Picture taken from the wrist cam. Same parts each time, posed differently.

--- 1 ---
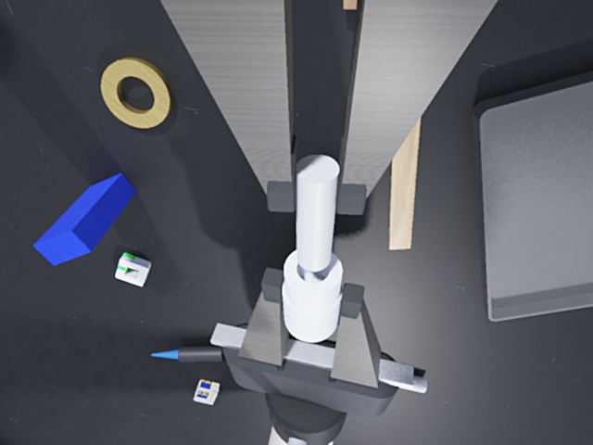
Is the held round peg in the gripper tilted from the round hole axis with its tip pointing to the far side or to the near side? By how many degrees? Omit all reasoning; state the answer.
0°
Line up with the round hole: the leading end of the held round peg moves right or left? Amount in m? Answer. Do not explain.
0.0000 m
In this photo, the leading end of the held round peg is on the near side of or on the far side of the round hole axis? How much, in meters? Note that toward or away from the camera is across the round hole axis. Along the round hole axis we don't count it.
0.0000 m
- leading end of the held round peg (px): (313, 257)
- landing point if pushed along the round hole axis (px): (313, 268)
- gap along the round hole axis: 0.0093 m

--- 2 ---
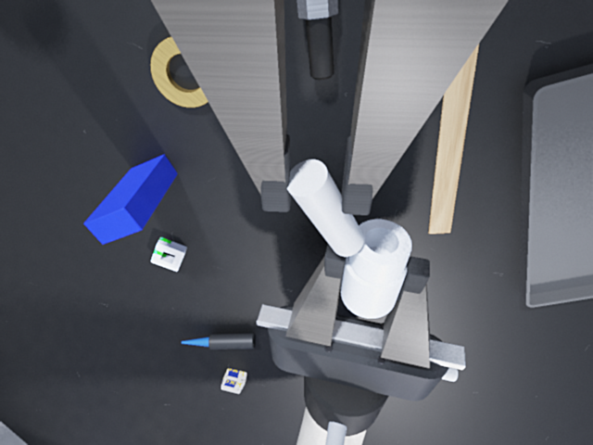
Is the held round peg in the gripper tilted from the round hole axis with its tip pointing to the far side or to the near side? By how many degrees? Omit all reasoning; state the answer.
far side, 17°
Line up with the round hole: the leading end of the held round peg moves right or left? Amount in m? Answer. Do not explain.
right, 0.0148 m
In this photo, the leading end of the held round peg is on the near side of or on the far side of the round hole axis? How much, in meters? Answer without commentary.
near side, 0.0067 m
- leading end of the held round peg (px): (347, 240)
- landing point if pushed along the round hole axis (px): (347, 245)
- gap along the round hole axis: 0.0032 m

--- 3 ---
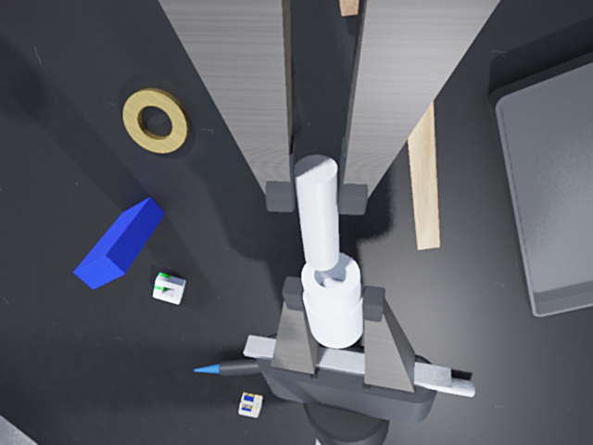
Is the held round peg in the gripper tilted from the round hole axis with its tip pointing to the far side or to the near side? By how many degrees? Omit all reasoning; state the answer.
far side, 2°
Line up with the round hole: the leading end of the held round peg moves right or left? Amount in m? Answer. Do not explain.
right, 0.0026 m
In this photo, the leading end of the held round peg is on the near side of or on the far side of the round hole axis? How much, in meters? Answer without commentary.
far side, 0.0015 m
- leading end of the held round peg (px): (322, 256)
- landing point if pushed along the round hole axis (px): (324, 272)
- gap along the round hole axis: 0.0121 m

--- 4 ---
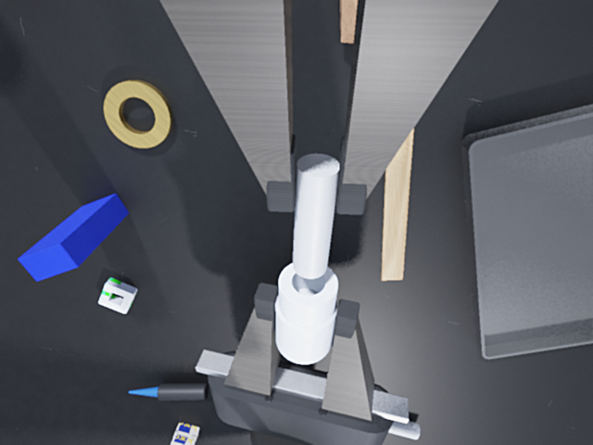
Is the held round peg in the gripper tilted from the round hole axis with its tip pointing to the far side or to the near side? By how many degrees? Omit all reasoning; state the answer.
0°
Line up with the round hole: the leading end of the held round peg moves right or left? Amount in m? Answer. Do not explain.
0.0000 m
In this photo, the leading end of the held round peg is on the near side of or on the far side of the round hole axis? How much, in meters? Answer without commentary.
far side, 0.0002 m
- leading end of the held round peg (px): (309, 265)
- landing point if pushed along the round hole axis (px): (308, 281)
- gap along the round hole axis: 0.0108 m

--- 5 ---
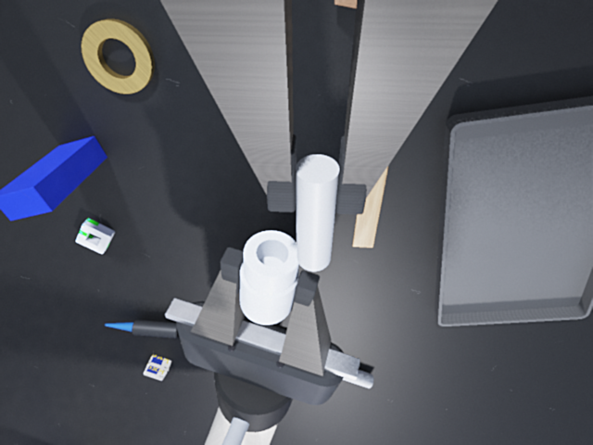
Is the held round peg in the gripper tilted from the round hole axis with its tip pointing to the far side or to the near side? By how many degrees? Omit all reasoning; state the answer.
0°
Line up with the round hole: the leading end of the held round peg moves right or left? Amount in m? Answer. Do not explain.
left, 0.0189 m
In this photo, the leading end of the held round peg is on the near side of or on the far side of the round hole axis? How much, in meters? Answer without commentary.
near side, 0.0053 m
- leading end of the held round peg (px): (313, 257)
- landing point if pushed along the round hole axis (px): (310, 269)
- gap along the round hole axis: 0.0105 m

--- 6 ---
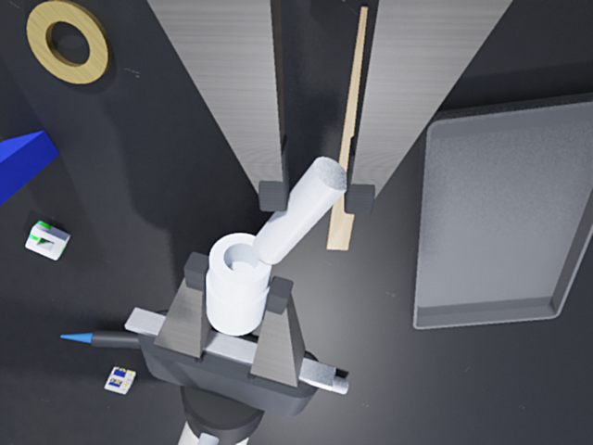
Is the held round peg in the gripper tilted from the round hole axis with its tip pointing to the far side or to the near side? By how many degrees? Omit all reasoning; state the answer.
0°
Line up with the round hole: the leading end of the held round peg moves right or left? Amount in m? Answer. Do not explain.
left, 0.0107 m
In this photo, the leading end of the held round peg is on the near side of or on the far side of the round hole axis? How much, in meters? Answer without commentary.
far side, 0.0042 m
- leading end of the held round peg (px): (267, 249)
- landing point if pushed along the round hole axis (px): (267, 253)
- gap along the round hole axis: 0.0031 m

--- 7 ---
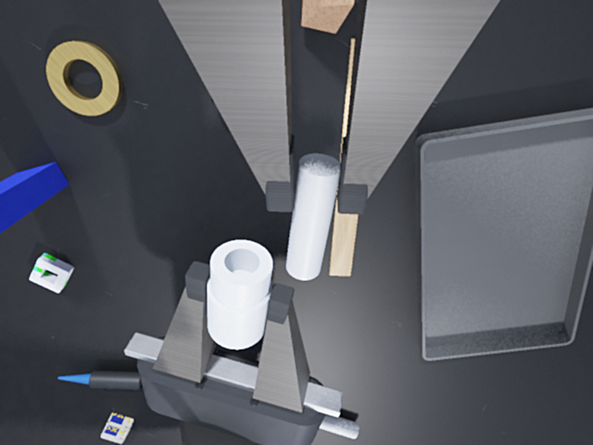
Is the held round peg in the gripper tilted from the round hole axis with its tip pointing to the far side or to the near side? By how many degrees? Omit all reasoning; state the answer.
near side, 1°
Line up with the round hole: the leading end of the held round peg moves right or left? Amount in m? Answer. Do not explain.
left, 0.0266 m
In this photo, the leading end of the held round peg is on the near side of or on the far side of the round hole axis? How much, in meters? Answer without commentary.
near side, 0.0008 m
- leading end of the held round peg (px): (303, 266)
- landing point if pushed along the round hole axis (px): (302, 271)
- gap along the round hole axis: 0.0032 m

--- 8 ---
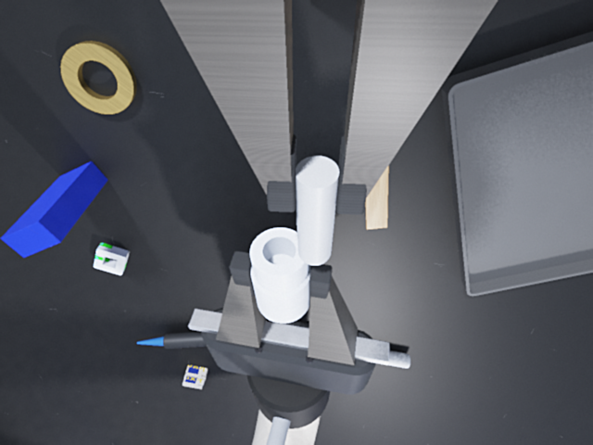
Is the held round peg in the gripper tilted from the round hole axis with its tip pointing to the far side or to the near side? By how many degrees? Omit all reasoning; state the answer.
far side, 3°
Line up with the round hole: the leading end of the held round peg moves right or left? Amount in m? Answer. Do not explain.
left, 0.0160 m
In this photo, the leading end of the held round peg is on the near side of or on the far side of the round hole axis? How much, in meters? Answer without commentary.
near side, 0.0033 m
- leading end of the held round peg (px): (314, 250)
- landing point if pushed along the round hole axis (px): (314, 255)
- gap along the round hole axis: 0.0037 m
